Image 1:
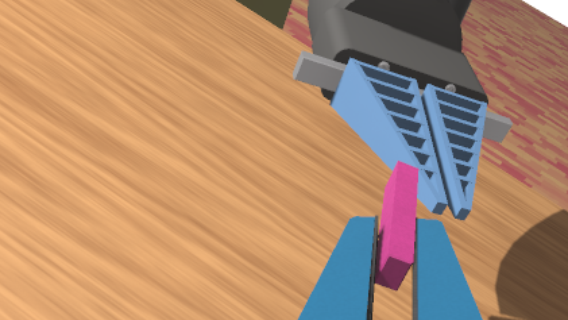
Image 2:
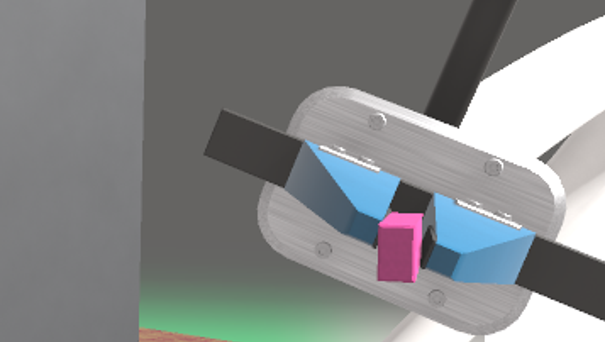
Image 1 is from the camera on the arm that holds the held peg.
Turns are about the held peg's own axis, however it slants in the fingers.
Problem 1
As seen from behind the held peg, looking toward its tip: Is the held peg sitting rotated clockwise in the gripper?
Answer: yes

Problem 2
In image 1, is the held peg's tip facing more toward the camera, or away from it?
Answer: away

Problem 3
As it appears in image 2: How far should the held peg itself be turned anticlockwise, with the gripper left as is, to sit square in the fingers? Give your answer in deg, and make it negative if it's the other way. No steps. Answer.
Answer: -21

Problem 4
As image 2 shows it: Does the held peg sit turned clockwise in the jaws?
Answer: no
